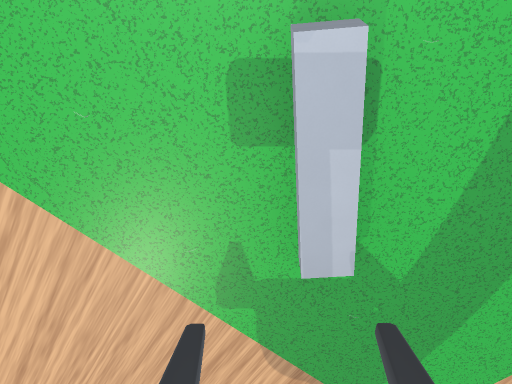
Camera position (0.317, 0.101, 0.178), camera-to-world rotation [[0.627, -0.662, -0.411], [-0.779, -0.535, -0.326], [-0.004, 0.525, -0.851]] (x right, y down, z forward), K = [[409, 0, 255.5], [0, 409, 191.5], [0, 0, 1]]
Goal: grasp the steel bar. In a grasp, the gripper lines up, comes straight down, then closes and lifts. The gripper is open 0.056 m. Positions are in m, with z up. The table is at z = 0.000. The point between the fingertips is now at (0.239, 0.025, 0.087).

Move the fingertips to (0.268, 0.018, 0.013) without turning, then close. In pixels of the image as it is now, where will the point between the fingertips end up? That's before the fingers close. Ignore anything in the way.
(333, 170)

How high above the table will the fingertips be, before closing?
0.013 m

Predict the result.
It's held firmly, and lifts cleanly.

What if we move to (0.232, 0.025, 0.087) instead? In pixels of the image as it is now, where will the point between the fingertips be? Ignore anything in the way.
(277, 339)

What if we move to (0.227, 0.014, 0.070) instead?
(288, 318)
